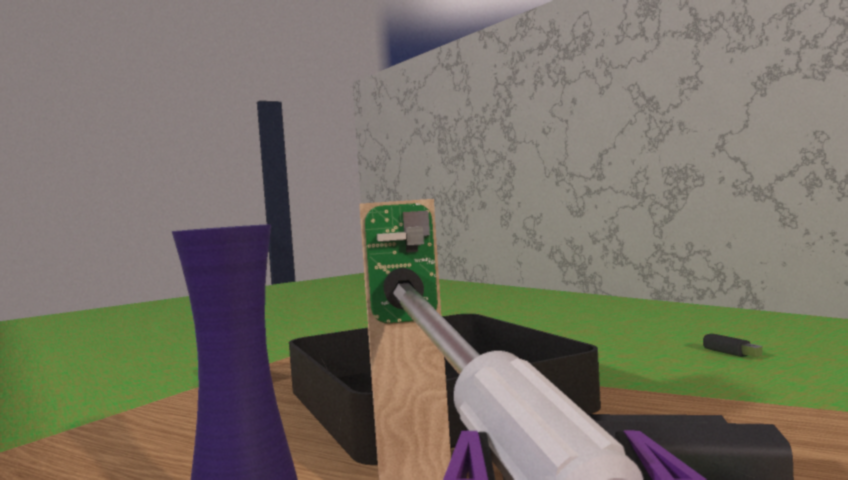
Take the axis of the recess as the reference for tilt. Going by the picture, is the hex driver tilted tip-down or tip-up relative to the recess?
tip-up

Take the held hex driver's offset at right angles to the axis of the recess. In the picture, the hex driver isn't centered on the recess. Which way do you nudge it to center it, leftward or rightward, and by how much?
Rightward, 0.8 mm

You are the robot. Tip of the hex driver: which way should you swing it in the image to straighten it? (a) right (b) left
a

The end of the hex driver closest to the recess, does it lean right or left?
It leans left.

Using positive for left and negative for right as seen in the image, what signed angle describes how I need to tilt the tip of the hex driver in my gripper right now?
-13°
